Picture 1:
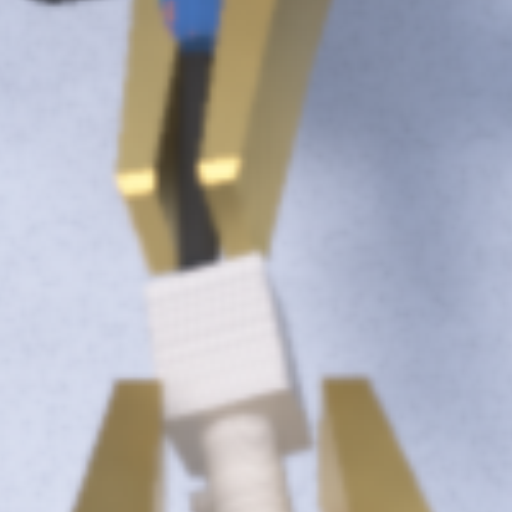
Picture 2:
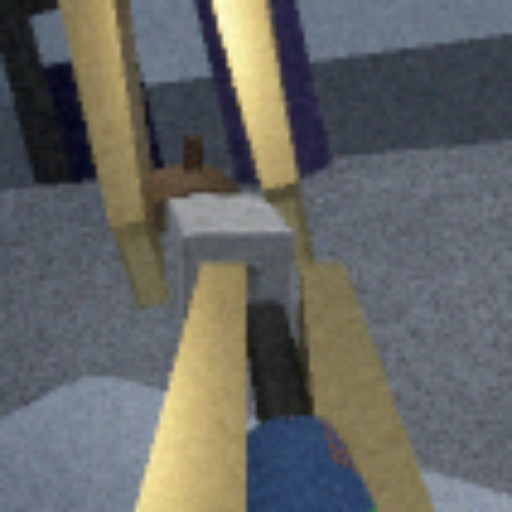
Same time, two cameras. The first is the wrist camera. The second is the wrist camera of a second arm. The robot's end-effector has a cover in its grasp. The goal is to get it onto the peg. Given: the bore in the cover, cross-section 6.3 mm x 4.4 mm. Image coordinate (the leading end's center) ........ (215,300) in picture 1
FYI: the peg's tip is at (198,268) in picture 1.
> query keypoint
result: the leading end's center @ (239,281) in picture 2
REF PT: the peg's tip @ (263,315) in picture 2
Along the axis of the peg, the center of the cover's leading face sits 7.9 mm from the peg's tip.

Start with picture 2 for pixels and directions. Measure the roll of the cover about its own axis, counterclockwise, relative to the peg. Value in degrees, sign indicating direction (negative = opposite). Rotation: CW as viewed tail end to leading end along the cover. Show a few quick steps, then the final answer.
Across its leading end, its midline runs from (182,283) to (294,279)
Matched to the peg, that would run from (182,285) to (294,277)
So it's rolled about 2° counterclockwise
Answer: +2
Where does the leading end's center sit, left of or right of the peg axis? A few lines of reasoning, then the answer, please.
Leading end at (239,281), peg at (263,315)
Gap along the axis ≈ 7.9 mm
Pushed straight on, it lands at (242,300)
Its miss has a component of 18.3 px left
Scale that way ≈ 7.68 px/mm
Offset = 18.3 / 7.68 = 2.4 mm
Answer: left
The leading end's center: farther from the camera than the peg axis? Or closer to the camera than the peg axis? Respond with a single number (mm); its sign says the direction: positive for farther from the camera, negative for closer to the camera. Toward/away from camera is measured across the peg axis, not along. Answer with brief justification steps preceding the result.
Picture 2: leading end at (239,281), peg at (263,315)
Picture 1: leading end at (215,300), peg at (198,268)
Let g be the gap along the axis, d the offset away from picture 2's camera, and s the offset to the right in picture 2
s ≈ -2.4 mm
In picture 2 it looks 5.2 mm out along the axis: 0.34 g - 0.94 d - 0.02 s = 5.2
In picture 1 it looks 4.2 mm out along the axis: 0.76 g + 0.65 d + 0.04 s = 4.2
Solving: g = 7.9 mm, d = -2.6 mm
Answer: -2.6
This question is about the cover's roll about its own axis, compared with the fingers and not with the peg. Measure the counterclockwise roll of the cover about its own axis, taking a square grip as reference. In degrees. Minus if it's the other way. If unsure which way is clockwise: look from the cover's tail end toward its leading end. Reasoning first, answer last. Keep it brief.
Across its leading end, its midline runs from (182,283) to (294,279)
Square in the fingers, that would run from (183,297) to (293,265)
So it's rolled about 15° counterclockwise
Answer: +15
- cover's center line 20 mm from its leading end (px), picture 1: (237,428)
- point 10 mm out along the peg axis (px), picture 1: (199,327)
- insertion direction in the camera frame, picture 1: [-0.01, -0.75, 0.66]
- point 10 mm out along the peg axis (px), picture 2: (258,291)
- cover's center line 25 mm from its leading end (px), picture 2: (212,233)
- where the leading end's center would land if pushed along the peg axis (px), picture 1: (214,254)
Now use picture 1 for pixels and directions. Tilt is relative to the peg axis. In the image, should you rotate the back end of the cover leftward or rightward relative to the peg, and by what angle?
Leftward, 6°
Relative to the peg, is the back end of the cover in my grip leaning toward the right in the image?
Yes
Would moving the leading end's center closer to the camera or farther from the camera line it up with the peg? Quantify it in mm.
2.8 mm farther
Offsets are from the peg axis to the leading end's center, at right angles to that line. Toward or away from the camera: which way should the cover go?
Away from the camera
